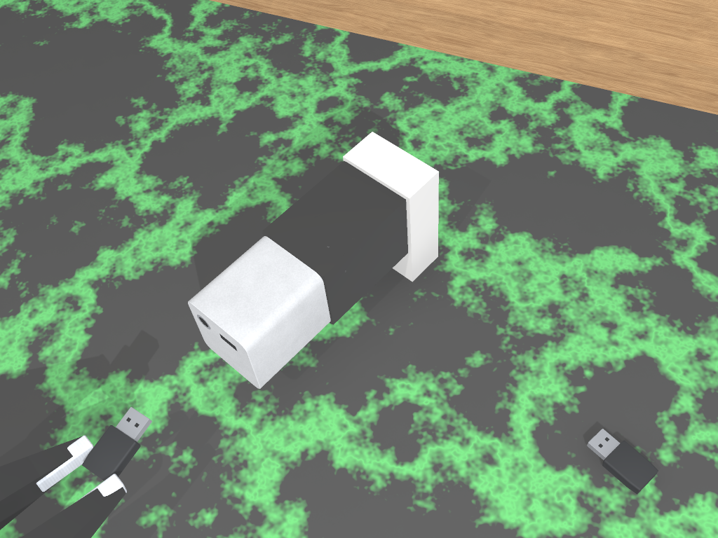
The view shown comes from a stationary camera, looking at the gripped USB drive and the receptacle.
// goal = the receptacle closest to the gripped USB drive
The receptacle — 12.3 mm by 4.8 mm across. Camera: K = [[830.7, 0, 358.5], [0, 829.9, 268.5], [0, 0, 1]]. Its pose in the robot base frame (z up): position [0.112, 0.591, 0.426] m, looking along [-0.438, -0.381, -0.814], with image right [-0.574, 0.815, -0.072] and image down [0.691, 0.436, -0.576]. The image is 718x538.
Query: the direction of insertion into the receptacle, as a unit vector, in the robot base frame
[-0.99, 0.12, 0.00]
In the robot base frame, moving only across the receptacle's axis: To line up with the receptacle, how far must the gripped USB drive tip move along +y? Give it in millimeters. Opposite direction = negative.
3
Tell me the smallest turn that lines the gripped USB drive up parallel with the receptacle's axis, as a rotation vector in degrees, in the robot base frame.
[-1, -8, -9]
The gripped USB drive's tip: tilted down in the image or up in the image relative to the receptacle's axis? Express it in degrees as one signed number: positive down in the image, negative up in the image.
-12
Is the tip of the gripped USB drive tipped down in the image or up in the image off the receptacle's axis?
up
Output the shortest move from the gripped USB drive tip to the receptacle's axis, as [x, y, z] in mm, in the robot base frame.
[0.4, 3.0, -0.1]
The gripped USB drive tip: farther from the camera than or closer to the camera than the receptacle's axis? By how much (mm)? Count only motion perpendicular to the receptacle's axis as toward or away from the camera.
Unclear from this view: somewhere between 5 mm closer and 5 mm farther. A closer look or another angle would help.
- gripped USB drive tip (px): [141, 413]
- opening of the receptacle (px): [228, 342]
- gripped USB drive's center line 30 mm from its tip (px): [102, 466]
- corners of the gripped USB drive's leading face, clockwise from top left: [130, 406], [149, 418], [152, 421], [134, 409]
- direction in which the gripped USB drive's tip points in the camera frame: [0.54, -0.78, 0.33]
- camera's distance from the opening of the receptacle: 42.9 cm
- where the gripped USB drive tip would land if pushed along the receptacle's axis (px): [224, 339]
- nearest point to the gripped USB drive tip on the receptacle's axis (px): [145, 417]
